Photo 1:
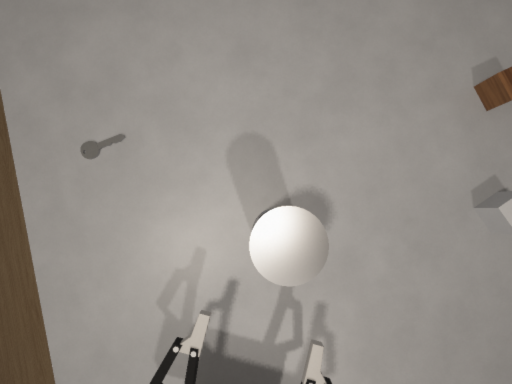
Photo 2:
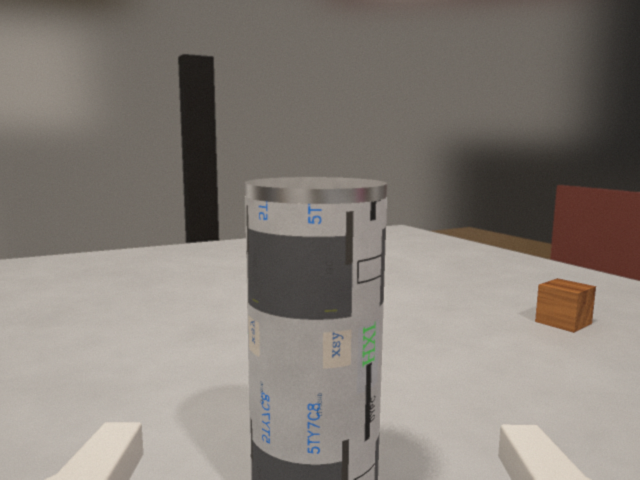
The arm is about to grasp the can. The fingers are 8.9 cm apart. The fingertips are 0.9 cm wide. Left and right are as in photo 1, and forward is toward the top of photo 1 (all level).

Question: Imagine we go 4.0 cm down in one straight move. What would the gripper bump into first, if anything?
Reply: Nothing
